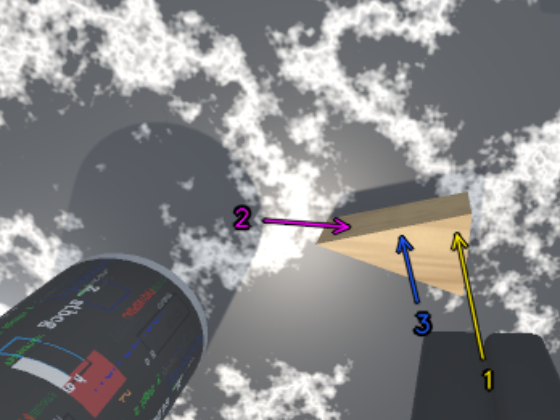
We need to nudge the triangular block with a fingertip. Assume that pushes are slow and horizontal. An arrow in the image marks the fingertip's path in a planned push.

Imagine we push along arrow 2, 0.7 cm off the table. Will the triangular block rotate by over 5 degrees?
No.

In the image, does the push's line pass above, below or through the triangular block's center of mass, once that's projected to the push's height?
Through it

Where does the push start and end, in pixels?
From (264, 220) to (347, 227)
